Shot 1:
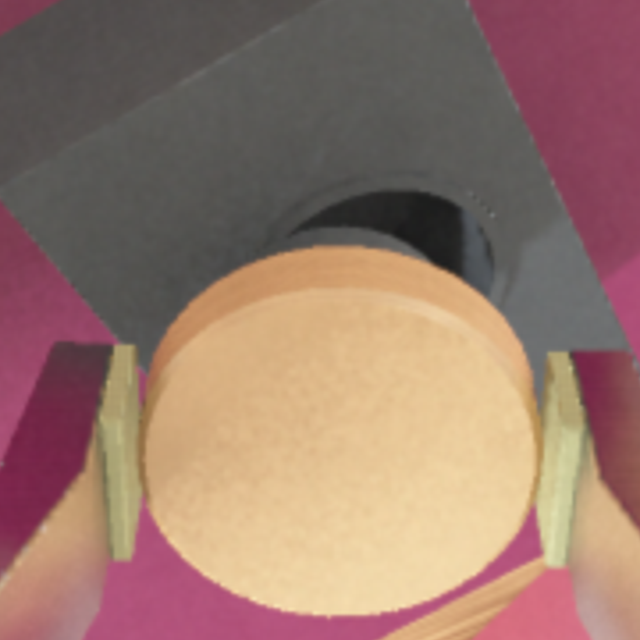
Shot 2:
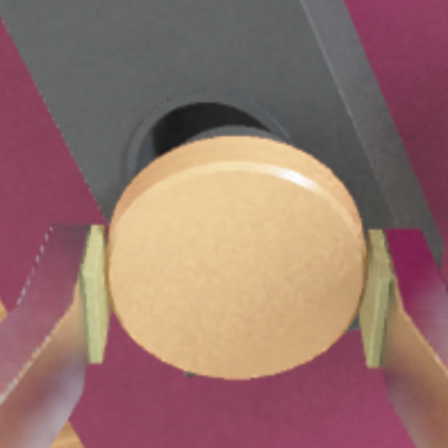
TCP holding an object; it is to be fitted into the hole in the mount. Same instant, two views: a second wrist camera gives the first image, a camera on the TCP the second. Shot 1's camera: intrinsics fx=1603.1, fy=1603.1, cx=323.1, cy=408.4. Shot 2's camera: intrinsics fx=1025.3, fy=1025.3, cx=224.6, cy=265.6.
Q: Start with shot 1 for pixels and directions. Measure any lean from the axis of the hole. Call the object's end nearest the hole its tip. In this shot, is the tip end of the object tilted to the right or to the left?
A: It's tilted to the right.
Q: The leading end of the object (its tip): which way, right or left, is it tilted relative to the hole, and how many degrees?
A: Right, 11°
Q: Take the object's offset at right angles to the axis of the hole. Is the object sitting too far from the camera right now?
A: No
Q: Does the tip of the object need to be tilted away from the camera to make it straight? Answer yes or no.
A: no
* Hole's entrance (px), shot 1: (374, 294)
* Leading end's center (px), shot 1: (339, 332)
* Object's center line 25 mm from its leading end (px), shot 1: (339, 454)
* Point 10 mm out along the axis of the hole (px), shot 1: (397, 346)
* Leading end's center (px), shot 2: (235, 195)
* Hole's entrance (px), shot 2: (212, 181)
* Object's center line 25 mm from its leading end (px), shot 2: (235, 272)
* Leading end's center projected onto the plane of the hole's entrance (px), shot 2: (243, 184)
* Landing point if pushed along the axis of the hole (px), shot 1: (327, 302)
